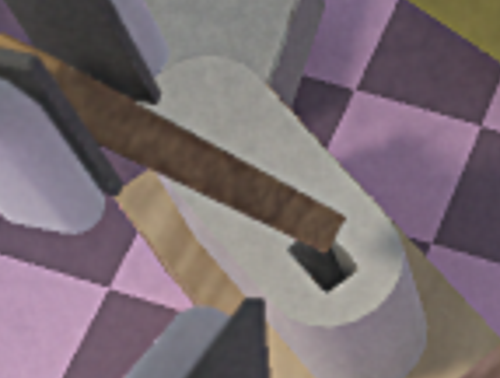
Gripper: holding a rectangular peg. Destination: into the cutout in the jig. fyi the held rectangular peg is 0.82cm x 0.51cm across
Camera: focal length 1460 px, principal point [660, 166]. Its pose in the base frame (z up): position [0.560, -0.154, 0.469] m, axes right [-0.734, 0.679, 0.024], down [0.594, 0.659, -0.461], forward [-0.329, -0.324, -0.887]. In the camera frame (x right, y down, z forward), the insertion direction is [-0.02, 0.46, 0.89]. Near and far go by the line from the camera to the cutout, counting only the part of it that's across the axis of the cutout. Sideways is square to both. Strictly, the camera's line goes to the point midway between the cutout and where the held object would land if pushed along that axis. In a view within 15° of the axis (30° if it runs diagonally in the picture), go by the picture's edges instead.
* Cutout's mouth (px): [323, 257]
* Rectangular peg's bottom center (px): [311, 222]
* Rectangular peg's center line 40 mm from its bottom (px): [114, 121]
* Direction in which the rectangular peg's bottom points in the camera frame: [0.25, 0.28, 0.93]
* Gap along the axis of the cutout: 14.0 mm
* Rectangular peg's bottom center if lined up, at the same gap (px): [302, 210]
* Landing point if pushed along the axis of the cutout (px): [332, 268]
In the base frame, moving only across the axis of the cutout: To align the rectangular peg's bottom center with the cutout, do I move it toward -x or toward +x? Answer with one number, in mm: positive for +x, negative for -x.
-0.1
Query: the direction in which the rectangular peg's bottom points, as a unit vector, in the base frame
[-0.33, 0.05, -0.94]
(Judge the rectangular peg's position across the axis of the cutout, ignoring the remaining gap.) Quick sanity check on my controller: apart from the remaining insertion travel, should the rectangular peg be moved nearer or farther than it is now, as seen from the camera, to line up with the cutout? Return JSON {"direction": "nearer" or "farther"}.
{"direction": "farther"}
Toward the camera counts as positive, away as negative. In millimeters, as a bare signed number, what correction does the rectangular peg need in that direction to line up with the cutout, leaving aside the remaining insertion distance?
-2.0
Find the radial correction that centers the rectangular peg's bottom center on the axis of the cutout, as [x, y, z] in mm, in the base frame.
[-0.1, -2.0, 0.0]
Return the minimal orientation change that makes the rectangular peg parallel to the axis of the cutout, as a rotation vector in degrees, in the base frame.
[-3, -19, 0]
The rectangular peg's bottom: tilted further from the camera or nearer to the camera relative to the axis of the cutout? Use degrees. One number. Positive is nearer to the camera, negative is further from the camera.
-2.1
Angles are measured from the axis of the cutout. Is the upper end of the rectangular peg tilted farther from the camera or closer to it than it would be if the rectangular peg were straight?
closer
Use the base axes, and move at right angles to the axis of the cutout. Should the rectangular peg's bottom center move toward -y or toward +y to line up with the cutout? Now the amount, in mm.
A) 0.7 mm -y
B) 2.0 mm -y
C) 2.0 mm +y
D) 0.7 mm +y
B
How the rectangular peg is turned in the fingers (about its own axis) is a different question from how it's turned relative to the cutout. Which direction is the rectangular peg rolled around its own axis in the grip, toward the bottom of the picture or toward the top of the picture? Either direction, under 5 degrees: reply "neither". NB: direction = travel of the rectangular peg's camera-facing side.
Down
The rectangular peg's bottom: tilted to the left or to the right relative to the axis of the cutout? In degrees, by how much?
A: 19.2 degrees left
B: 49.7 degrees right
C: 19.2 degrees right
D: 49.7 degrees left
C
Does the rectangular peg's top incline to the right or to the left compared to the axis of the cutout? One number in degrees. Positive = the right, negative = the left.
-19.2
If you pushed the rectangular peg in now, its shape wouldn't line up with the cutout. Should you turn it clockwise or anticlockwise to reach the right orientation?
Turn it clockwise.
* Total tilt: 19.3 degrees
